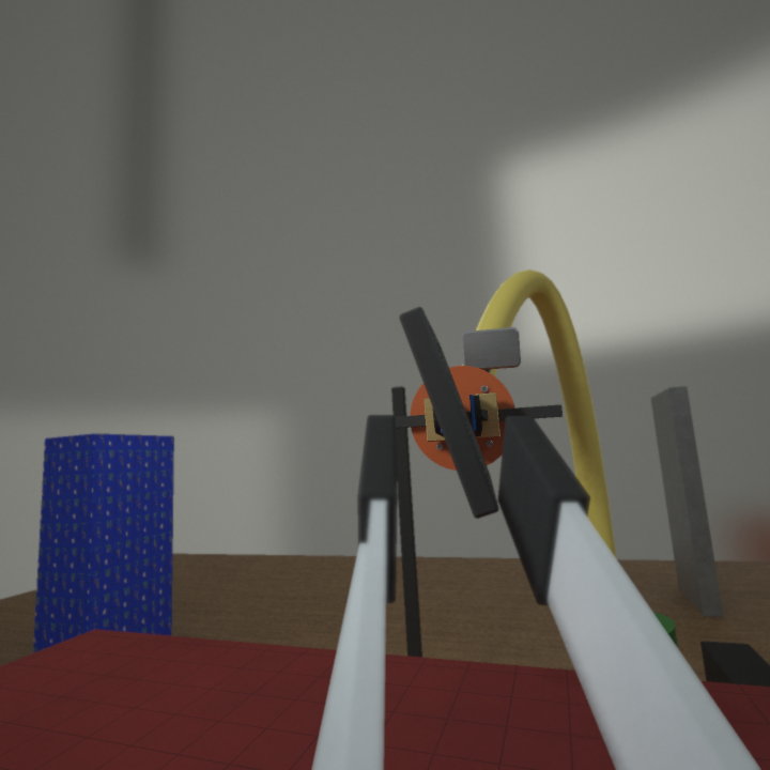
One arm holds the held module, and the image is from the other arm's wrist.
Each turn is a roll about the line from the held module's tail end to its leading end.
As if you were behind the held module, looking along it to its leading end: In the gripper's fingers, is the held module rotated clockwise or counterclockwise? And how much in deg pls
Clockwise, 16 degrees

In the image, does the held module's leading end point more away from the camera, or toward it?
Toward

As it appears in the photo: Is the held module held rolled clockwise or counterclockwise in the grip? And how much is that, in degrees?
Counterclockwise, 16 degrees
